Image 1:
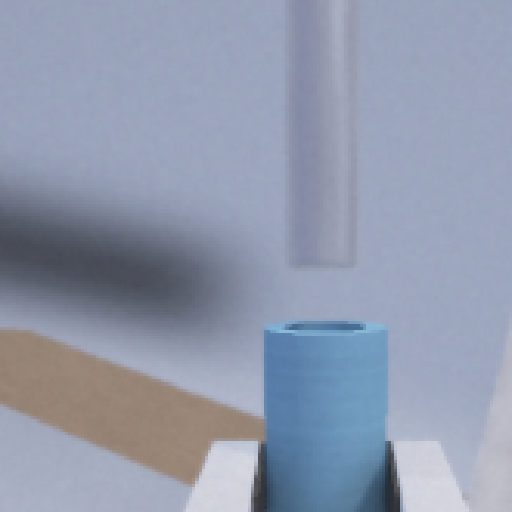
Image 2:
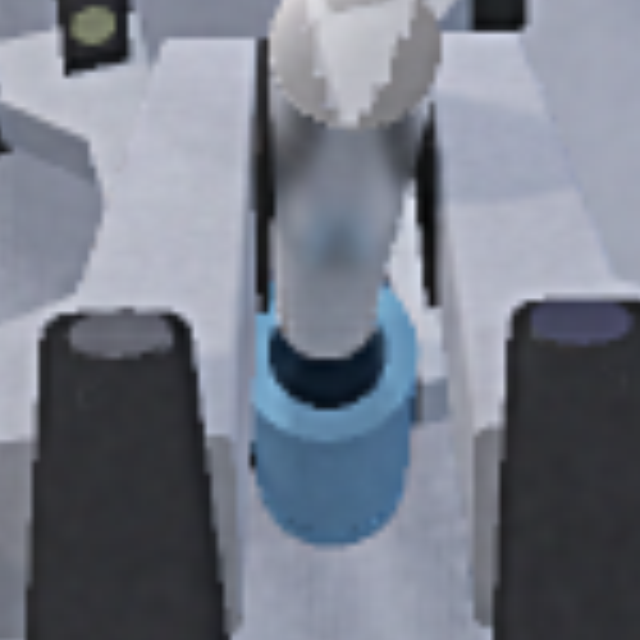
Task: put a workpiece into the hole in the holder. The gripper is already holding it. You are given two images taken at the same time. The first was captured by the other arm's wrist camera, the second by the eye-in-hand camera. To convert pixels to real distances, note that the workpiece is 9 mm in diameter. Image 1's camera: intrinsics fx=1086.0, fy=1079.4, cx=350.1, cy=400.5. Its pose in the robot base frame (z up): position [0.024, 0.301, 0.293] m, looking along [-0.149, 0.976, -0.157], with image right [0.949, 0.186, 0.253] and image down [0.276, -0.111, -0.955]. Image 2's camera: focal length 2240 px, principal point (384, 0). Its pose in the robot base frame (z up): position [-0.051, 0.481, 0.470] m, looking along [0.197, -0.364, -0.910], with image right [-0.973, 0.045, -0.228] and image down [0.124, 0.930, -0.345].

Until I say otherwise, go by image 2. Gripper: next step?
Tilt the workpiece's back end 8 degrees away from the viewer, pivoting on its tip. Move the workpiece 1.5 mm toward the viewer. Then guide it straight in.
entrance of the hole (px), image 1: (325, 327)
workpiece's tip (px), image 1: (322, 269)
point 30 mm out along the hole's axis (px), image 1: (324, 86)
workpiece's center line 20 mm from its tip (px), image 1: (322, 110)
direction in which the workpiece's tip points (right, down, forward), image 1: [0.00, 1.00, 0.05]
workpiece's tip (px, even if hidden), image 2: (326, 308)
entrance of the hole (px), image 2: (327, 351)
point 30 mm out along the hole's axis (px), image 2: (323, 236)
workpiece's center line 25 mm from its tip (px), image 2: (333, 251)
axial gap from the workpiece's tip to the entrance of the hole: 7.5 mm
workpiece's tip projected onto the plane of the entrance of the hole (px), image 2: (327, 334)
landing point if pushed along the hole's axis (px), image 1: (322, 328)
